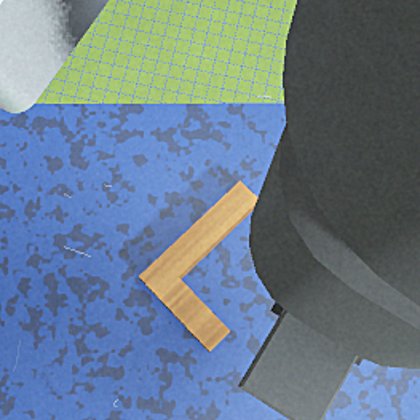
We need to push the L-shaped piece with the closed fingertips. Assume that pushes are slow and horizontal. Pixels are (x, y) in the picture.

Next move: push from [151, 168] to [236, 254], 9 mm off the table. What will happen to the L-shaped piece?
It slides, and turns clockwise by about 35° (seen from above).
